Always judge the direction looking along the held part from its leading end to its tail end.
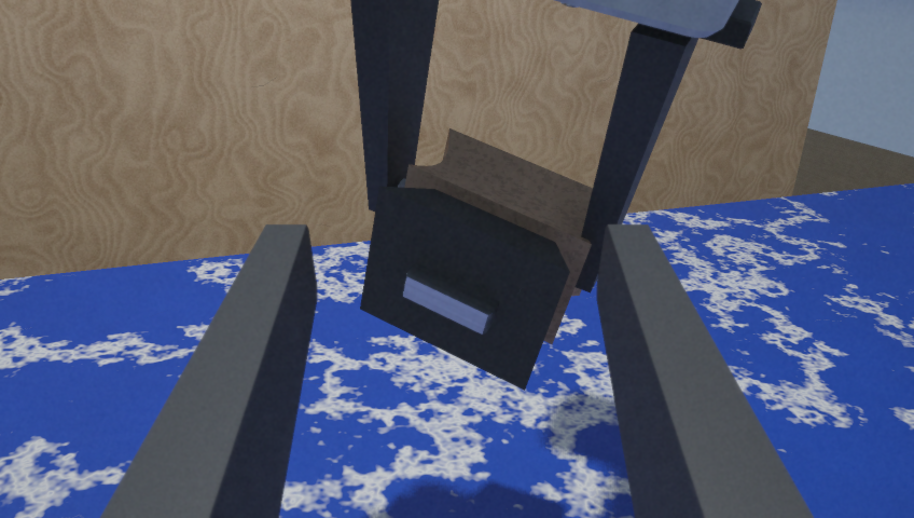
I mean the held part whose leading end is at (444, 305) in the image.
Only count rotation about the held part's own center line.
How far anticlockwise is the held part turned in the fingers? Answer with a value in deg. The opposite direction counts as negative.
-5
